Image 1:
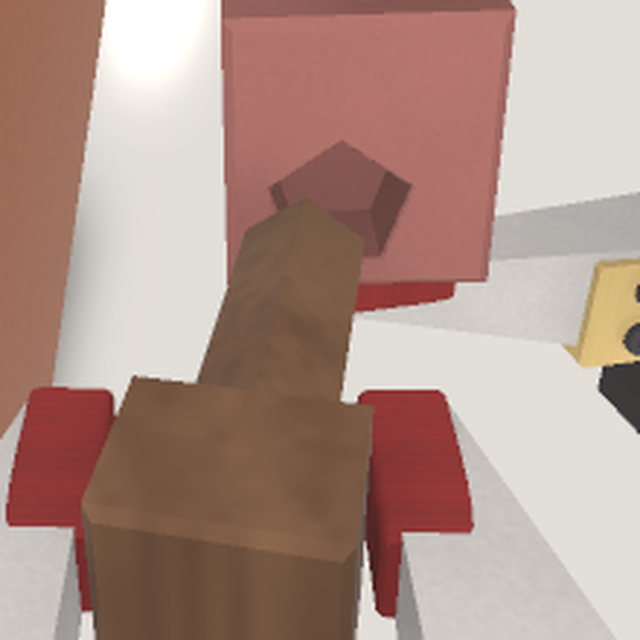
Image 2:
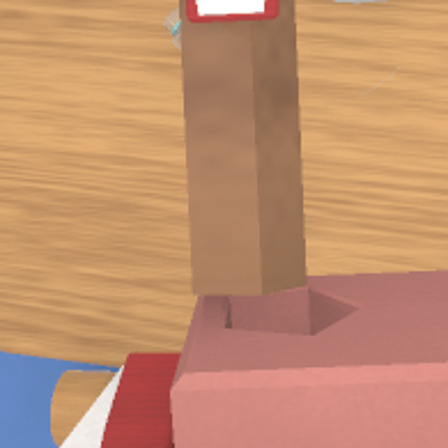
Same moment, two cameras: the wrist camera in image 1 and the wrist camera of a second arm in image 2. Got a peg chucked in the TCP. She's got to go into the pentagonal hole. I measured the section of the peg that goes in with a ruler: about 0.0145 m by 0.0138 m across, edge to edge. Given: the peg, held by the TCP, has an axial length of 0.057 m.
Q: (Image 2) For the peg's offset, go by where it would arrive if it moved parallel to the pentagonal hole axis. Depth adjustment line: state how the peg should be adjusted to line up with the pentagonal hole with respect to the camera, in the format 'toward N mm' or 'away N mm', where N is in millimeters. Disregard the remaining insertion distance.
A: toward 4.5 mm
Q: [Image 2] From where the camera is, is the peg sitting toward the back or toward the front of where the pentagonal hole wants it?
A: back
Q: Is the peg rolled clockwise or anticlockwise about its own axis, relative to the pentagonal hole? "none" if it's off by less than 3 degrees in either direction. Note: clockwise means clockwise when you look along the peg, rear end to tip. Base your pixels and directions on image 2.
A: none
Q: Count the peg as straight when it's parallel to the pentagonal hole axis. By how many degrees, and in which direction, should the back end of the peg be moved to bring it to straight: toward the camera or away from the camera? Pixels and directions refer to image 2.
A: 10.6°, toward the camera
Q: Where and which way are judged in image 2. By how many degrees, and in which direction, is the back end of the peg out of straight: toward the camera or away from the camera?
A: 10.6°, away from the camera
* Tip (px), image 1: (304, 250)
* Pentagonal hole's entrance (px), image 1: (339, 208)
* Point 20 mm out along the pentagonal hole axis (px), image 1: (356, 303)
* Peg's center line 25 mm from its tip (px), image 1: (274, 377)
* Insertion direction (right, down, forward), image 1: [0.06, -0.48, 0.88]
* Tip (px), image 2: (246, 287)
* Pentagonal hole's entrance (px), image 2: (286, 308)
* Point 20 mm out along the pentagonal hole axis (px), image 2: (279, 146)
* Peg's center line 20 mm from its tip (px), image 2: (239, 128)
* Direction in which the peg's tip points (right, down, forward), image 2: [0.04, 1.00, 0.03]
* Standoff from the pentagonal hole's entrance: 1.5 mm
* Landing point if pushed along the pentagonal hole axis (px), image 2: (246, 299)
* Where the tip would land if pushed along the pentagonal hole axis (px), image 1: (303, 244)
